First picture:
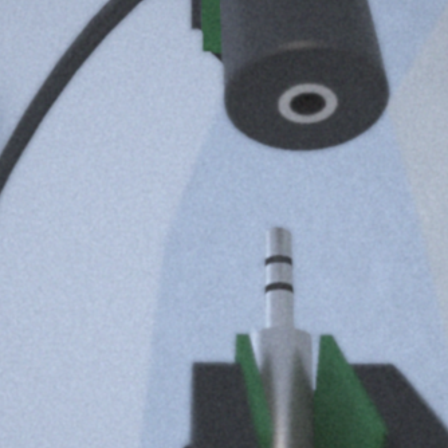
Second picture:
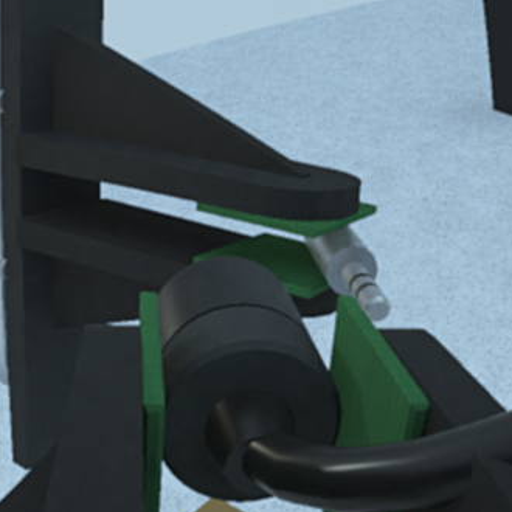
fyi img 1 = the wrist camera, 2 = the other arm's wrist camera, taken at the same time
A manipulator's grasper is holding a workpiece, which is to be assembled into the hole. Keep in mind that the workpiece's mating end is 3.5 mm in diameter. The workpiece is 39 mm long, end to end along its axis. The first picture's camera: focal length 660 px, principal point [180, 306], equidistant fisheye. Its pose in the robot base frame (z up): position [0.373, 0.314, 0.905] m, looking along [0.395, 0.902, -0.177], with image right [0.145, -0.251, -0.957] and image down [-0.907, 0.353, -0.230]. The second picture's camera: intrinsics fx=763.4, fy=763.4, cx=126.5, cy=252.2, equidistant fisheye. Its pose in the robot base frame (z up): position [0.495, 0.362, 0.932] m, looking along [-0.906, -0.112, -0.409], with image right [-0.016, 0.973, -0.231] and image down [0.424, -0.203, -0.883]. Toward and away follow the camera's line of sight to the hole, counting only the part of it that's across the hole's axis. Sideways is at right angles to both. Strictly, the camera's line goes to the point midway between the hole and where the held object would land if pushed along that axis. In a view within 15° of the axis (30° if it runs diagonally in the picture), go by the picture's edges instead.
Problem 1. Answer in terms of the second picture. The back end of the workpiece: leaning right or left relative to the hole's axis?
right

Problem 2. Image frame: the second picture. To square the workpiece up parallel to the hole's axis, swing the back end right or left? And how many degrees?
left, 2.0°
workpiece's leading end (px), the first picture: [277, 231]
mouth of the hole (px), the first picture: [307, 103]
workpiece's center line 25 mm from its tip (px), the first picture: [280, 432]
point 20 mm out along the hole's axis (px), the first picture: [327, 282]
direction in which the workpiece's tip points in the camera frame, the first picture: [0.04, -0.92, 0.38]
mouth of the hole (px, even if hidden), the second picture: [222, 324]
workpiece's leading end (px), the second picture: [378, 310]
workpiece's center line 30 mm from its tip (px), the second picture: [328, 236]
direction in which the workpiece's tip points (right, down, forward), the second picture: [-0.03, 0.33, -0.94]
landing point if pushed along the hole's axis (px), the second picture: [386, 320]
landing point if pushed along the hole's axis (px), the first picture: [276, 208]

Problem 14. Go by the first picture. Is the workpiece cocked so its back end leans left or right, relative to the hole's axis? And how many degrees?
left, 1.8°

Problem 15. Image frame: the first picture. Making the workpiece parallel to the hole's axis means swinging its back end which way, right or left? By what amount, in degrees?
right, 1.8°
